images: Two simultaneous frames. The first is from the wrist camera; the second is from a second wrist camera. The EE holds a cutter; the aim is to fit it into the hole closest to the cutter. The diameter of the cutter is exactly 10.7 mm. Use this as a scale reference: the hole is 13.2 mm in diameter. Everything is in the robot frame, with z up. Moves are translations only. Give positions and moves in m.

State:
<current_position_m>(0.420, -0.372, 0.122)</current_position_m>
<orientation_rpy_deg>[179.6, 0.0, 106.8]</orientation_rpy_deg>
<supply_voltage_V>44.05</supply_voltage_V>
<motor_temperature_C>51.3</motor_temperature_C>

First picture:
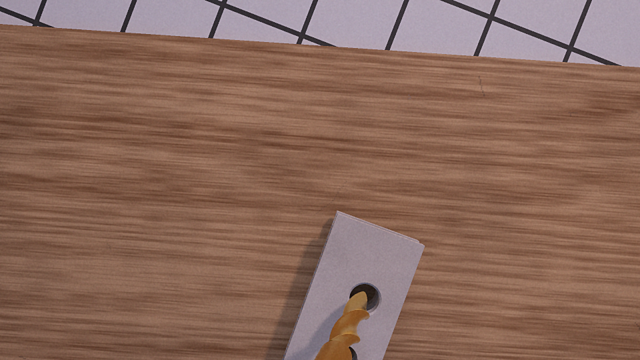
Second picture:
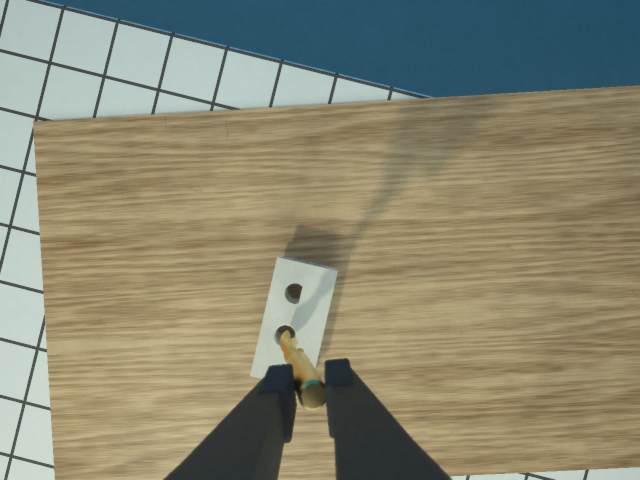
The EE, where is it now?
(0.420, -0.372, 0.122)

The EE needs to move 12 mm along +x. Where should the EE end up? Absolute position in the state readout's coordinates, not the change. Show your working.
Now at (0.420, -0.372, 0.122)
Move by (0.012, 0.000, 0.000)
x: 0.420 + 0.012 = 0.432
y: -0.372 + 0.000 = -0.372
z: 0.122 + 0.000 = 0.122
Answer: (0.432, -0.372, 0.122)
